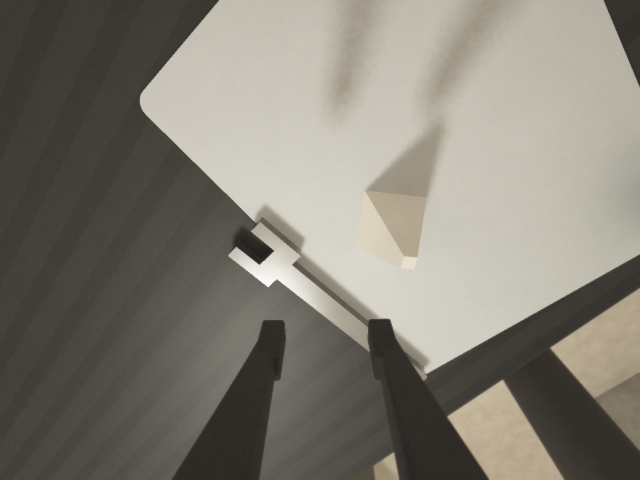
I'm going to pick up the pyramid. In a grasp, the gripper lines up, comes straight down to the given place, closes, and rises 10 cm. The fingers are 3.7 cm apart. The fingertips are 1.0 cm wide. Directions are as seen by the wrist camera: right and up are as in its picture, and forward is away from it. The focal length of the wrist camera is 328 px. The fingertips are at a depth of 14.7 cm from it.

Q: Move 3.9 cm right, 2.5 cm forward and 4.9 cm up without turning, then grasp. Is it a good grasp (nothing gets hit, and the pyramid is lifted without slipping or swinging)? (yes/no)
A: no

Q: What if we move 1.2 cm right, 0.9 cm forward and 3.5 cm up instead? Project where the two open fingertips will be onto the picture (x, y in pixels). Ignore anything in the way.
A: (311, 251) and (389, 250)

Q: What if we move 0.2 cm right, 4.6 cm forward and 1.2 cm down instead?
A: (297, 329) and (360, 329)

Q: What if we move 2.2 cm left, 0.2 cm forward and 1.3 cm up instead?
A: (237, 300) and (318, 299)

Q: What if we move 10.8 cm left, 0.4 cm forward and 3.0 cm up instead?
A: (51, 262) and (130, 261)

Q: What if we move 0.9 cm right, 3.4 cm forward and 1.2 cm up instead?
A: (309, 292) and (375, 291)

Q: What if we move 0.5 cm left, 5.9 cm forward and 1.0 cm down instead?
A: (286, 320) and (345, 319)

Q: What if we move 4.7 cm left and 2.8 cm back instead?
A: (148, 351) and (248, 350)
